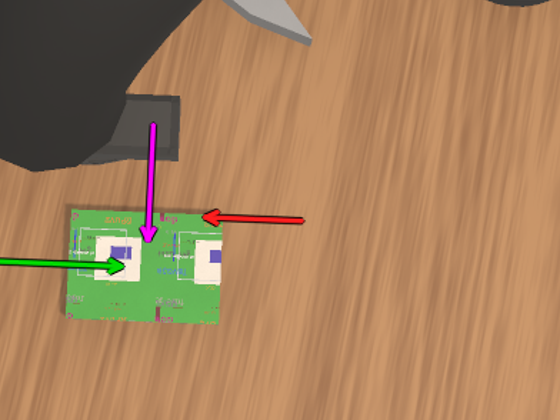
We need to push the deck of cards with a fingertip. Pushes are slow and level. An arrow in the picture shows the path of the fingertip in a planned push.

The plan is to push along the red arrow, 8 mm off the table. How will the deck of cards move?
It slides, and turns counterclockwise by about 10° (seen from above).
